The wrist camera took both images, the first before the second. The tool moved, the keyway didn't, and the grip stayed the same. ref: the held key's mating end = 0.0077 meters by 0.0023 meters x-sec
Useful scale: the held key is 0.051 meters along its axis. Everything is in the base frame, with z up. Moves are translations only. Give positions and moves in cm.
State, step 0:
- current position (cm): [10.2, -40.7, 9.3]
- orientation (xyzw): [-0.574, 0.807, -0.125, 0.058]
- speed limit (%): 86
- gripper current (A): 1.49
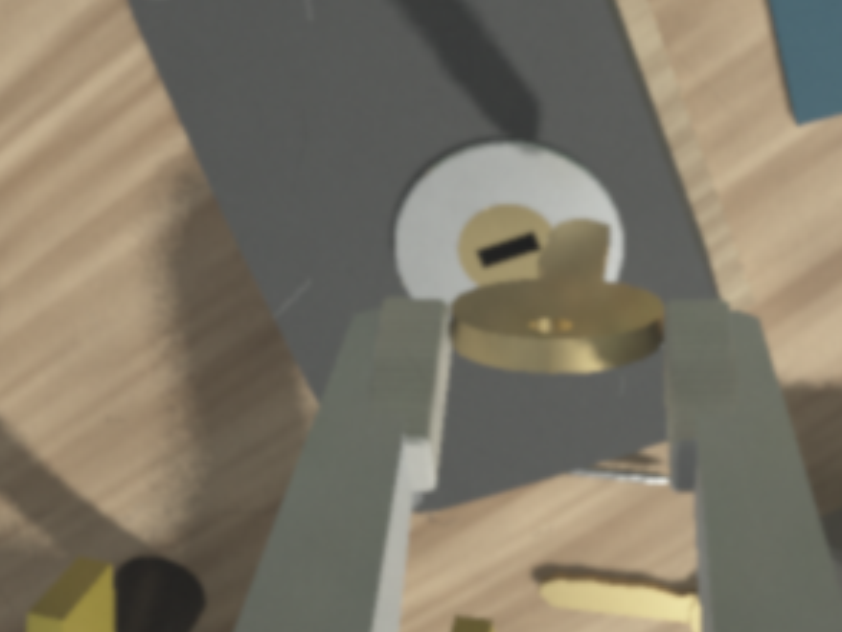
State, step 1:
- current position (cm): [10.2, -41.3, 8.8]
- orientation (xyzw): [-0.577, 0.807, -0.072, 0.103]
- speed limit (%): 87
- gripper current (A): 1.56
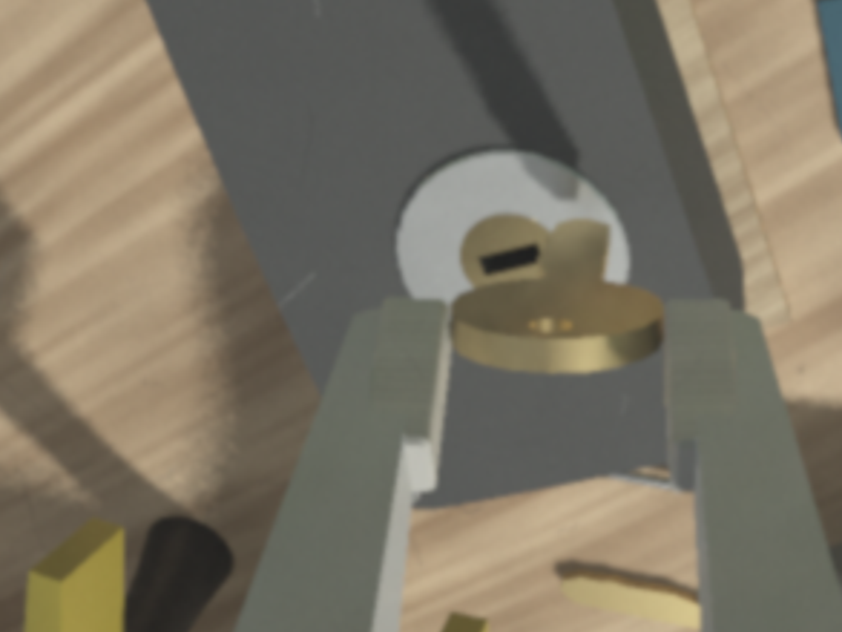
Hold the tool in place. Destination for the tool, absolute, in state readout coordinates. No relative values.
[10.2, -41.3, 8.8]
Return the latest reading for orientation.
[-0.577, 0.807, -0.072, 0.103]
